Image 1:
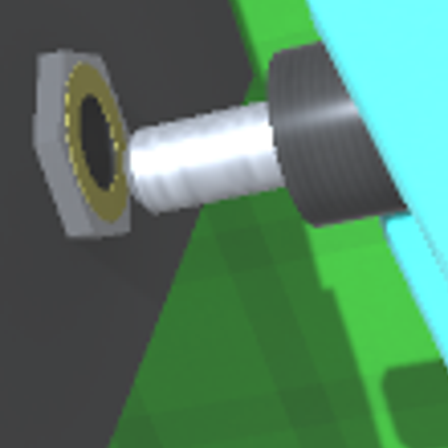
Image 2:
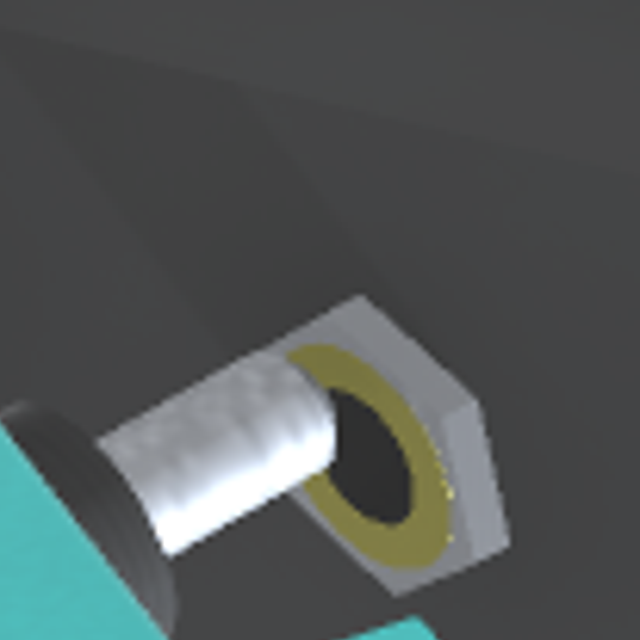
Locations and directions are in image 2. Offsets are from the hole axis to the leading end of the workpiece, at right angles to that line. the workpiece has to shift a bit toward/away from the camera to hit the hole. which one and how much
away, 0.8 mm
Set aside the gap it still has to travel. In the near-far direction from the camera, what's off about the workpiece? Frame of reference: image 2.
It's too near the camera.
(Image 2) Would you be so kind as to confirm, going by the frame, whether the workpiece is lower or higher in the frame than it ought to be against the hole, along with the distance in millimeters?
Higher, 3.1 mm
